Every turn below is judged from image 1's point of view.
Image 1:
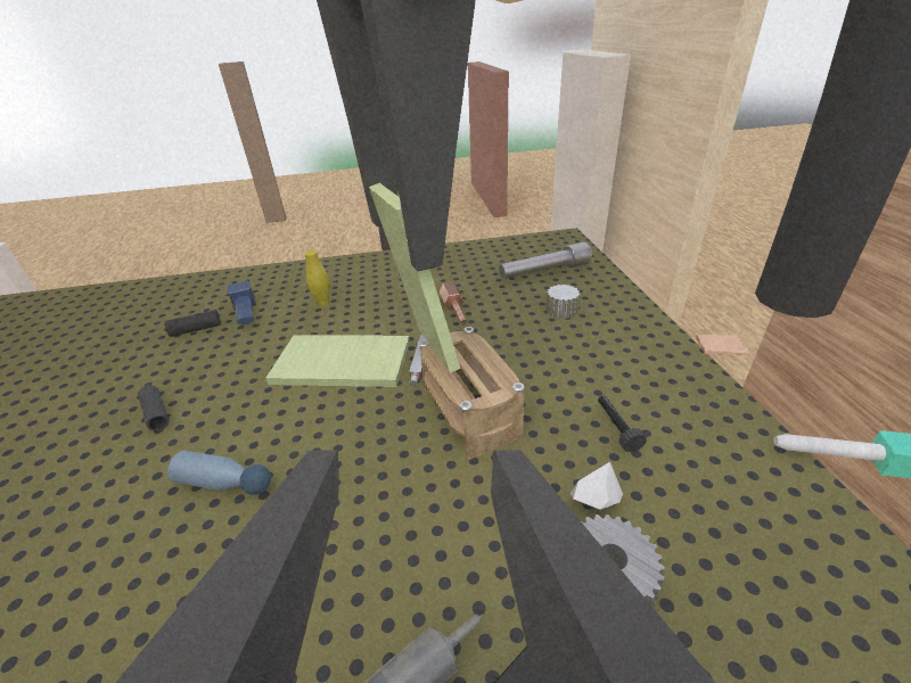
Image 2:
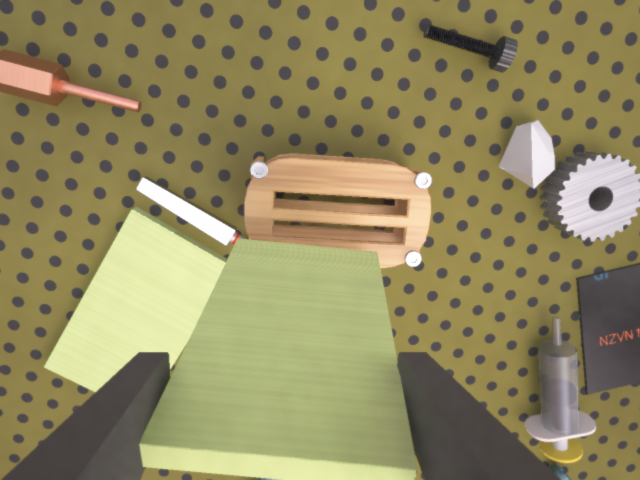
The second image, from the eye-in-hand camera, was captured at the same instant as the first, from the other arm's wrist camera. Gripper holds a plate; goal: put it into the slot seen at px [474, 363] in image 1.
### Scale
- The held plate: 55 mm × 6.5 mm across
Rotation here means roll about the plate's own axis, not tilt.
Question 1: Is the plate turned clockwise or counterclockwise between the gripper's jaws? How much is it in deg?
2 degrees clockwise
